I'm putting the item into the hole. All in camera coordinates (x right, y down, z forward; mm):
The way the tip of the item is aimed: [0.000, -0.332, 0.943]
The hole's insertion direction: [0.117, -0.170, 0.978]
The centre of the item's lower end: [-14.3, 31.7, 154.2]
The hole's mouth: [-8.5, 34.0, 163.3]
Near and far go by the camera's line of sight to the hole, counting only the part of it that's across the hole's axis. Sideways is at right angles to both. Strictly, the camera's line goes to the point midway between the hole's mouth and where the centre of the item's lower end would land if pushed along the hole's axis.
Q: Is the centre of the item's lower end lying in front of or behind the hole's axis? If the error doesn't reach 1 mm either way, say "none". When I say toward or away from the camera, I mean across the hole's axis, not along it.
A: In front
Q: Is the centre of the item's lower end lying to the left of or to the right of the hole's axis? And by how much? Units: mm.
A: Left, 5.9 mm
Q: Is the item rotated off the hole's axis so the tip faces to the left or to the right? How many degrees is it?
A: Left, 10°
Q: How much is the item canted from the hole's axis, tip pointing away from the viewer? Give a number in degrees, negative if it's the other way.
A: -6
